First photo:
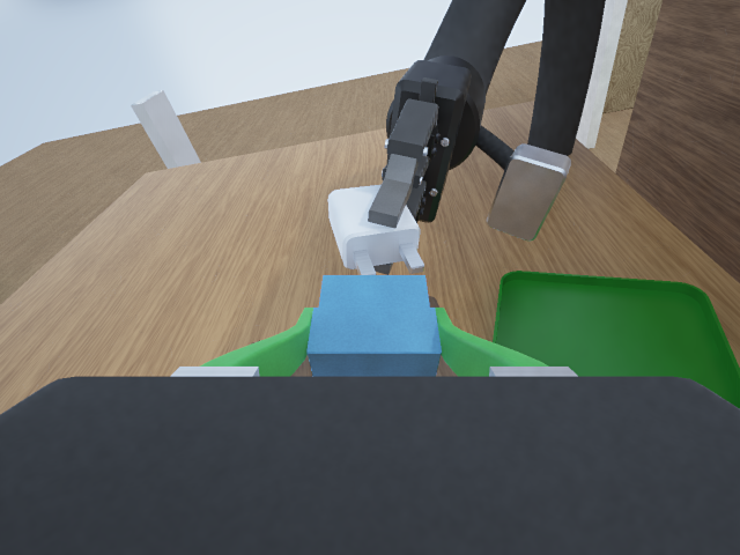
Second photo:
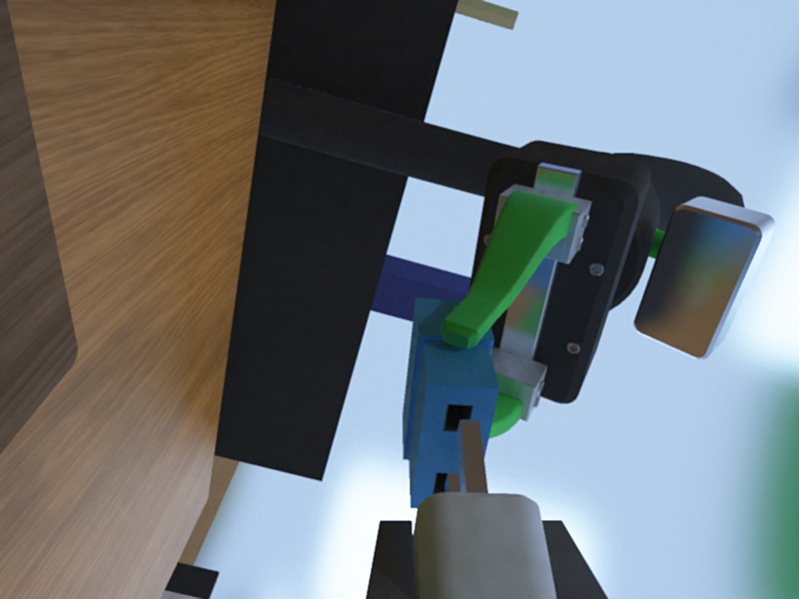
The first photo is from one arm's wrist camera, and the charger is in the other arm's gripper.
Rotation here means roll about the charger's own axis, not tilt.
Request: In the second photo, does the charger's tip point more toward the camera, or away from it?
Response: away

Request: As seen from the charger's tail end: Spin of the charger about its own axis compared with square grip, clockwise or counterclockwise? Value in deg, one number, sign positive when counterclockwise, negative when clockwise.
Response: -3

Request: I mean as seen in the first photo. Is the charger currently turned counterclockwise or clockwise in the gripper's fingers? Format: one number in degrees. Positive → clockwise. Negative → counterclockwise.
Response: -3

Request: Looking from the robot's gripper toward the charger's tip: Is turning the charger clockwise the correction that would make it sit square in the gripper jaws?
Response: no

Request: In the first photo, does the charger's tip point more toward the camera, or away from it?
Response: toward
